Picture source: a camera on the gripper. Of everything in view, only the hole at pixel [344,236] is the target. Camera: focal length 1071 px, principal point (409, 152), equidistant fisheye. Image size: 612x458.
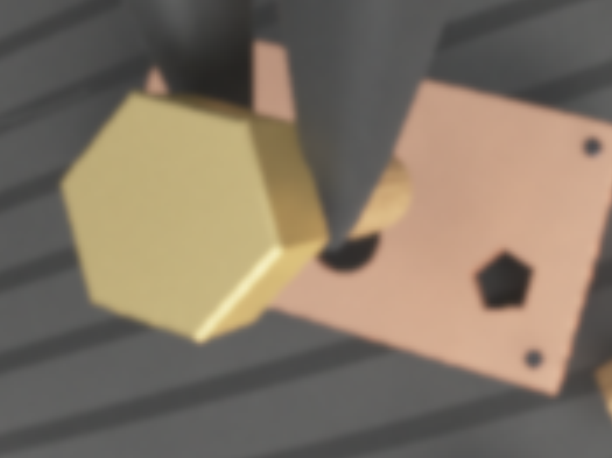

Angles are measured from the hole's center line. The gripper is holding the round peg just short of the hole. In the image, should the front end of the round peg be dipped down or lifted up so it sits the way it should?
down

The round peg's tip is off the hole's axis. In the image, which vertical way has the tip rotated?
Up

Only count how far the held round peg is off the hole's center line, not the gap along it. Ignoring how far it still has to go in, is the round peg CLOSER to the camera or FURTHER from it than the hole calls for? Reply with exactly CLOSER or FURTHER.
CLOSER

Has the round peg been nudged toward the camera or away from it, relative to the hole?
Toward it

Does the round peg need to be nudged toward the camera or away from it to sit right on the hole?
Away from it

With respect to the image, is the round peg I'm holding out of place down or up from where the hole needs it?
up

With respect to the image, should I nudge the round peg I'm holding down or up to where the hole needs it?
down

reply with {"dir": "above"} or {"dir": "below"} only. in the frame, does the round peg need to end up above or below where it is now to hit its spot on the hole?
{"dir": "below"}

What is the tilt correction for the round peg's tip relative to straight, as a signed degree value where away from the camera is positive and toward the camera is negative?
-3°

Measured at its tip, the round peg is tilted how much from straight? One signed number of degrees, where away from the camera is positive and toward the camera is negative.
+3°
